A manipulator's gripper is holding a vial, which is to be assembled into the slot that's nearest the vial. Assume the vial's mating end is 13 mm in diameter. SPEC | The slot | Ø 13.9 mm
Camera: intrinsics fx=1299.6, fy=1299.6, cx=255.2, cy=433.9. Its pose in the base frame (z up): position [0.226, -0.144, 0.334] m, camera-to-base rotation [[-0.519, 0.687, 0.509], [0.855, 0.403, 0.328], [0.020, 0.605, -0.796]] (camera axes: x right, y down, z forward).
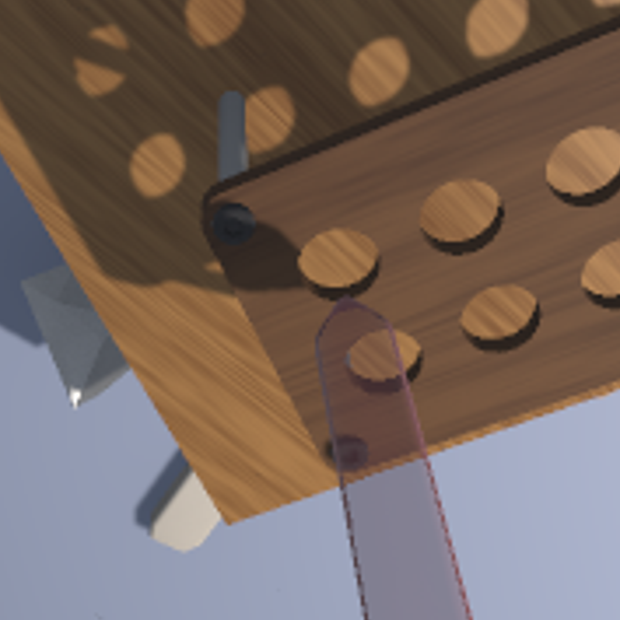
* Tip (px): [346, 304]
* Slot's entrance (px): [339, 265]
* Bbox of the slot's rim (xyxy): [298, 229, 380, 300]
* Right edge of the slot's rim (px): [380, 259]
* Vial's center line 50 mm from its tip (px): [390, 498]
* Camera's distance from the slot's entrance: 22.1 cm
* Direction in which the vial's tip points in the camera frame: [-0.07, -0.61, 0.79]
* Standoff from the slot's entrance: 5 mm
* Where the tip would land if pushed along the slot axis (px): [343, 288]
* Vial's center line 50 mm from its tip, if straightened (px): [373, 496]
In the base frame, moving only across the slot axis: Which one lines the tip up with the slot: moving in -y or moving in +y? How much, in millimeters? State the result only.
-y, 3 mm
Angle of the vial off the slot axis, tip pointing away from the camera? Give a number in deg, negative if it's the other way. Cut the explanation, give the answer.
-1
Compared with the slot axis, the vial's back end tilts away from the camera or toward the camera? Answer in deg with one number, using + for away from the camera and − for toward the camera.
+1
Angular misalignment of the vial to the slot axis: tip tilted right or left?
Left
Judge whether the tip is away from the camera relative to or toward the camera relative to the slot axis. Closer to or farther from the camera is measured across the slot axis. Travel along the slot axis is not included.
Away
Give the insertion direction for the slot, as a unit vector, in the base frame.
[0.00, 0.00, -1.00]
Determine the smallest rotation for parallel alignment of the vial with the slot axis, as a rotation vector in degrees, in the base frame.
[3, 1, 0]
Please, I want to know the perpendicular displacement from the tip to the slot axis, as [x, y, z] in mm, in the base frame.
[-3.3, -3.2, 0.0]
